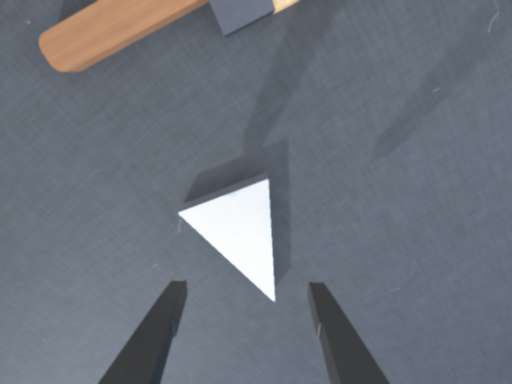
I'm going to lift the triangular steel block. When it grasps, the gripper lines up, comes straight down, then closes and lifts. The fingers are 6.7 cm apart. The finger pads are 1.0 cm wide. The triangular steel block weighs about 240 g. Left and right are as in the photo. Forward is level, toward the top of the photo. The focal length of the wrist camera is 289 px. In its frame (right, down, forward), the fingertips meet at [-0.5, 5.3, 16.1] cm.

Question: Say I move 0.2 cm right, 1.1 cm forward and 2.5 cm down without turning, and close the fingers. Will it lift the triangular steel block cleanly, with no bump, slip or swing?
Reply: No.

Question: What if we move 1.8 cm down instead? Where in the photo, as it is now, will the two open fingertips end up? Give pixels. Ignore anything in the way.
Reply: [193, 266] and [302, 267]

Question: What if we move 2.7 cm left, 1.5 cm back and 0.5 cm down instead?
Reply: [146, 300] and [259, 302]
